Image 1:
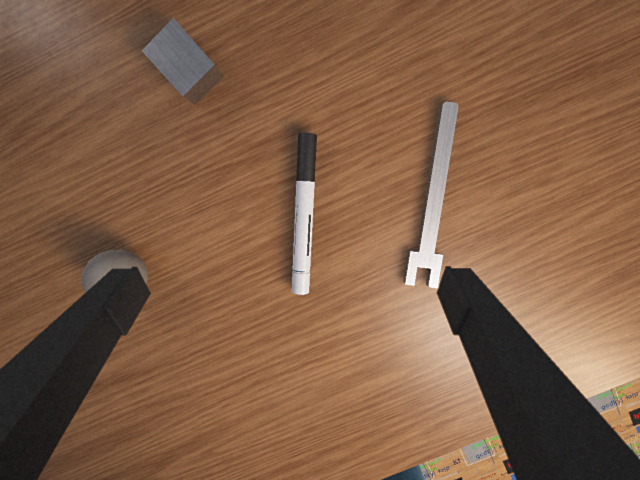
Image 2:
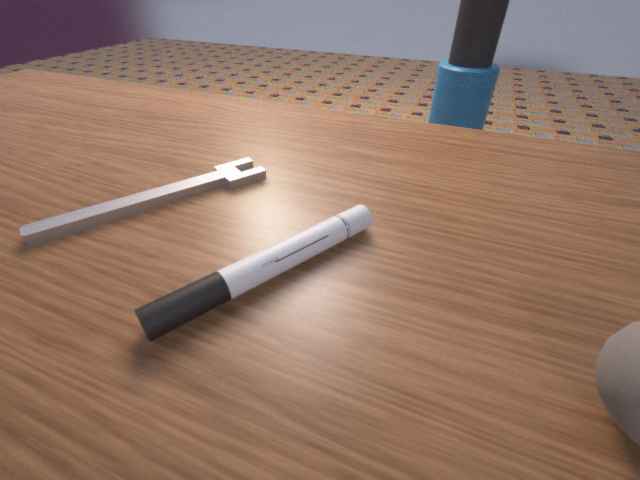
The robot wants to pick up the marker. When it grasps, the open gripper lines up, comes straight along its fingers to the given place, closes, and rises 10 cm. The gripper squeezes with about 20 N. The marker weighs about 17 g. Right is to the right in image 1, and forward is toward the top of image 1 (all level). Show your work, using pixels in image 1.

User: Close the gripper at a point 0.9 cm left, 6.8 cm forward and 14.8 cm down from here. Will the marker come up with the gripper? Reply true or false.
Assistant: Open fingertips: [235, 145] and [361, 144]
Their height above the table: 3.3 cm
Way in: clear.
Between the pads: nothing. They close 1.6 cm short of it.
Answer: false
